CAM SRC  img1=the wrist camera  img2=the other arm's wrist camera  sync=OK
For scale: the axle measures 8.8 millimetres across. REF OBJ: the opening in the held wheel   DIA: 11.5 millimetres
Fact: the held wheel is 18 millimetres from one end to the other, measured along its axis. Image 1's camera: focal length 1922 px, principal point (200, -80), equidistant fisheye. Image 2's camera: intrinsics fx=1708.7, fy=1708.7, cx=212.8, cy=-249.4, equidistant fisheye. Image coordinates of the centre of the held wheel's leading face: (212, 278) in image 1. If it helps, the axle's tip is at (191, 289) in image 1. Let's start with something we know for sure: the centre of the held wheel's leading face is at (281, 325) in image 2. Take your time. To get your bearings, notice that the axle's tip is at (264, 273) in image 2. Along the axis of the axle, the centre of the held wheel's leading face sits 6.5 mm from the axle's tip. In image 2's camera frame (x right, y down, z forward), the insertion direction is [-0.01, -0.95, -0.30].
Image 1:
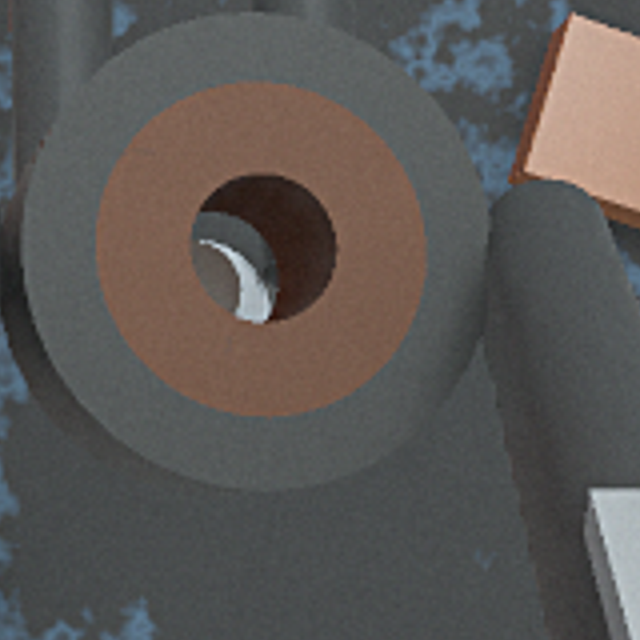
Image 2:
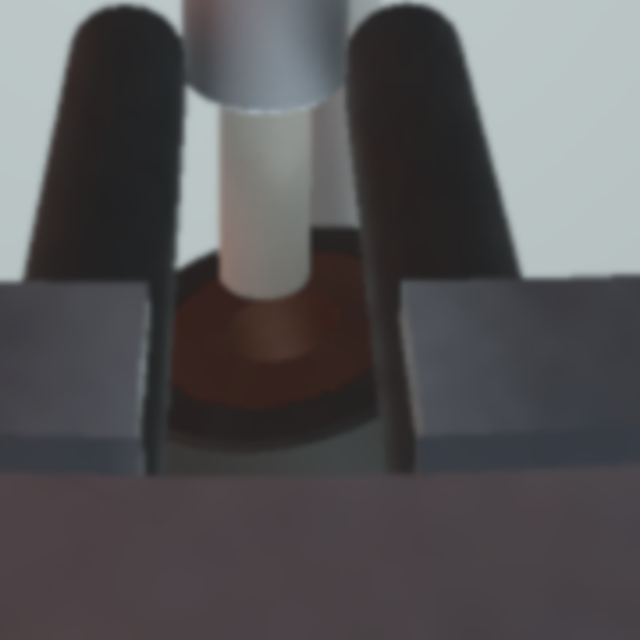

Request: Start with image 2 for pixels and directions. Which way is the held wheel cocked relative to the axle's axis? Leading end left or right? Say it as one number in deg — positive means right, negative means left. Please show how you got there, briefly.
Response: Leading end at (281, 325)
10 mm back along its center line: (301, 399)
If it were straight, that would be at (280, 400)
The difference has a component of 20.3 px right
At about 9.65 px/mm, that's 20.3 / 9.65 = 2.1 mm
Its back end leans asin(2.1 / 10) = 12° that way, so its leading end points left
So: -12
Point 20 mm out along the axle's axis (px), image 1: (189, 259)
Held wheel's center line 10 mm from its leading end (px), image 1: (239, 262)
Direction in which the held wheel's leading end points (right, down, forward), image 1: [-0.21, 0.31, 0.93]
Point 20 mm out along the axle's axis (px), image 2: (262, 425)
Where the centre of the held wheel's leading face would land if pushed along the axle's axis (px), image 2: (282, 273)
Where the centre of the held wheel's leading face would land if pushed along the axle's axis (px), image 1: (212, 287)

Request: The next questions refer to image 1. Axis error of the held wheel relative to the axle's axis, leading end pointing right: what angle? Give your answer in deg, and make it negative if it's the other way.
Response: -12
